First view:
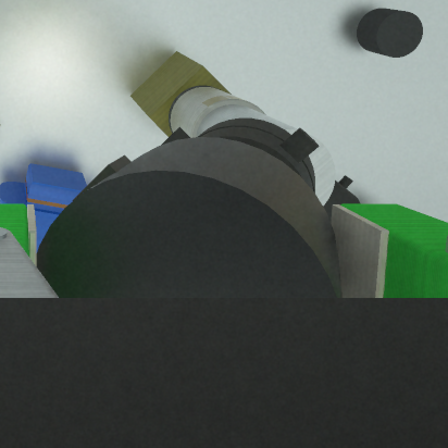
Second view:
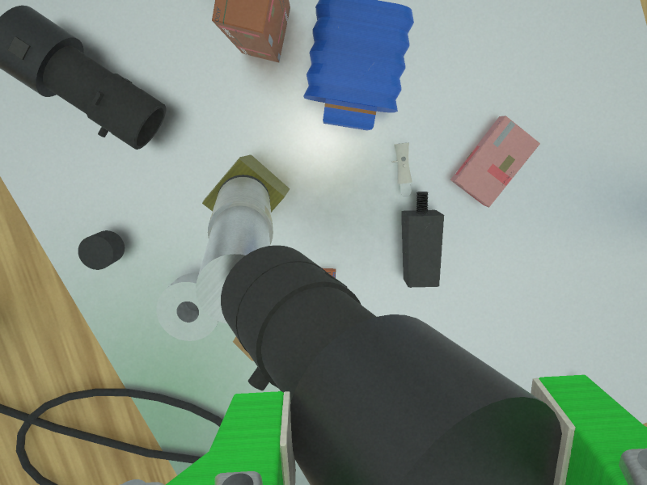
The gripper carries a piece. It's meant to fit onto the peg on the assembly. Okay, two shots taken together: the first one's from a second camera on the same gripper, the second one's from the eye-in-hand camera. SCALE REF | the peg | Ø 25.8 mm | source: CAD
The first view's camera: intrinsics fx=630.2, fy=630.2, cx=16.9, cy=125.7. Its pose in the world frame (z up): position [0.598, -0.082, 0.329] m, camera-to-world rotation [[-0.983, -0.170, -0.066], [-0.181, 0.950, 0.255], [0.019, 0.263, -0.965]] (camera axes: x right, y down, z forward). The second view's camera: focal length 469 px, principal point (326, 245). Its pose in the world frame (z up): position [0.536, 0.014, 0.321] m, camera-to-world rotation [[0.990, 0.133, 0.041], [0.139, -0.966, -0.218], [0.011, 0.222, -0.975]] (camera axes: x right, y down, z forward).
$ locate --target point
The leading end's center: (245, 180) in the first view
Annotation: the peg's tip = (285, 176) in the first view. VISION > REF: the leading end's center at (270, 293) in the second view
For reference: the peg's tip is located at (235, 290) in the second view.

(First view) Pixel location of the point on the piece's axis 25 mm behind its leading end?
(233, 203)

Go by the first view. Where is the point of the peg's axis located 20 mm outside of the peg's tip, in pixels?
(311, 195)

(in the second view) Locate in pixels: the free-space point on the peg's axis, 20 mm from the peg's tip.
(232, 318)

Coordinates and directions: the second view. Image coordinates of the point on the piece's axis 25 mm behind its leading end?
(302, 326)

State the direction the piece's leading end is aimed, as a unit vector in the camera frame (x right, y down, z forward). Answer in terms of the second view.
[-0.46, -0.29, 0.84]

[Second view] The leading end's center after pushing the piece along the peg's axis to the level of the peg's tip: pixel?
(270, 286)

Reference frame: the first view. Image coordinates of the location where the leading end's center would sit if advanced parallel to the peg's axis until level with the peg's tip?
(240, 176)

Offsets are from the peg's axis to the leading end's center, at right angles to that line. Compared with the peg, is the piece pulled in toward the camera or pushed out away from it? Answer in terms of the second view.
Pulled in

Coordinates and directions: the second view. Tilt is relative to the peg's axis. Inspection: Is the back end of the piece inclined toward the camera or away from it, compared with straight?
The back end is inclined 1.8° toward the camera.

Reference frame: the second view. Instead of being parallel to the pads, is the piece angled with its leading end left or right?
left

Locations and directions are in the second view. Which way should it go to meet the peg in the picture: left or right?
Left

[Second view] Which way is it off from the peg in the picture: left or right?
Right

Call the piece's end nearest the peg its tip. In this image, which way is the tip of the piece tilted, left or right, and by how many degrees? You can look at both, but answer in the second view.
Left, 19.2 degrees

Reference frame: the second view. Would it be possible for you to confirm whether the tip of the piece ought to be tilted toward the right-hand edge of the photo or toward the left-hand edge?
It ought to be tilted toward the right-hand edge.
